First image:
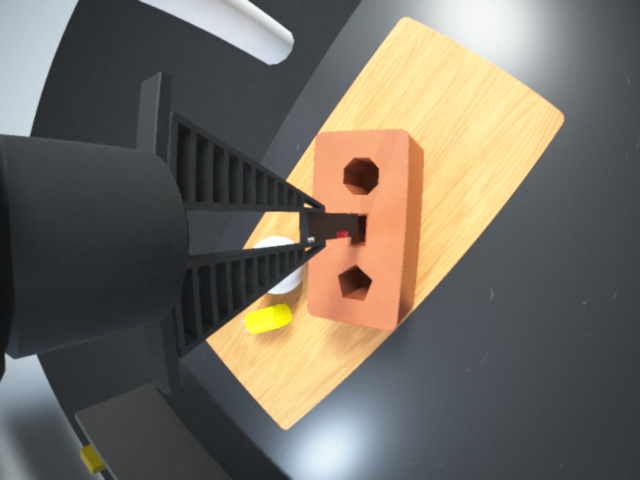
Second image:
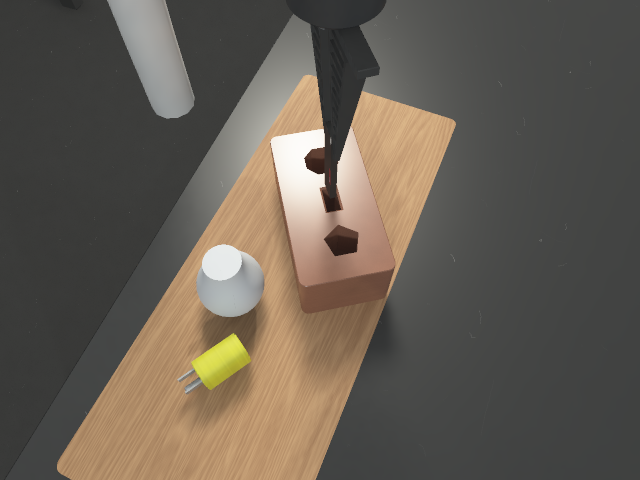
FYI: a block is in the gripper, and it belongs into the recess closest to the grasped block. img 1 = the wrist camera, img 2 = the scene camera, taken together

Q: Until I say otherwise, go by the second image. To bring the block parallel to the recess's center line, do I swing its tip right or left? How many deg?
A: 0°
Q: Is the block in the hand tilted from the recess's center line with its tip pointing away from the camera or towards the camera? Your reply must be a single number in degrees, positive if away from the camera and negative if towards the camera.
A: 0
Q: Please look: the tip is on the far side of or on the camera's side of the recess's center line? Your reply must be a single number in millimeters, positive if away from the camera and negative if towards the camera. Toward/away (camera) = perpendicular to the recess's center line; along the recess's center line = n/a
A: +5
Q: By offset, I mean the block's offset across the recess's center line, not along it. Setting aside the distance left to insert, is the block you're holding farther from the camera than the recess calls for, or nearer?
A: Farther
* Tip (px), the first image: (355, 224)
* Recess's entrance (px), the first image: (357, 230)
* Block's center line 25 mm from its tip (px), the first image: (342, 225)
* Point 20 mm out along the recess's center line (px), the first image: (348, 231)
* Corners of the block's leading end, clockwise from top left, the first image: (351, 213), (358, 213), (358, 235), (351, 235)
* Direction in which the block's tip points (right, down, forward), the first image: [0.46, -0.05, 0.89]
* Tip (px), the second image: (330, 190)
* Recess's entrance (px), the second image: (331, 198)
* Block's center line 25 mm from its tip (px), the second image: (330, 173)
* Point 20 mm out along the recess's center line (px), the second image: (331, 186)
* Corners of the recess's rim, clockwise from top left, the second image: (321, 188), (335, 186), (341, 208), (327, 211)
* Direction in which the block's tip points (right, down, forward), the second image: [0.00, 0.49, 0.87]
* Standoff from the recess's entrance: 7 mm
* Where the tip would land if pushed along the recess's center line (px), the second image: (330, 194)
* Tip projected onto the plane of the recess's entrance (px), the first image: (358, 224)
